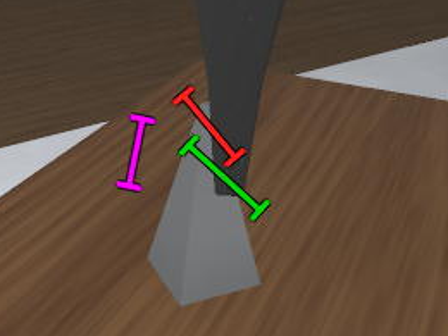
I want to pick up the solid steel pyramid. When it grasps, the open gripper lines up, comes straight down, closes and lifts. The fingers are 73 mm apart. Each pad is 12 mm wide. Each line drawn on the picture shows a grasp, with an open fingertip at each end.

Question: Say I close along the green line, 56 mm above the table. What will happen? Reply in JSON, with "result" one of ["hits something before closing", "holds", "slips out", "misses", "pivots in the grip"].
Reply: {"result": "holds"}
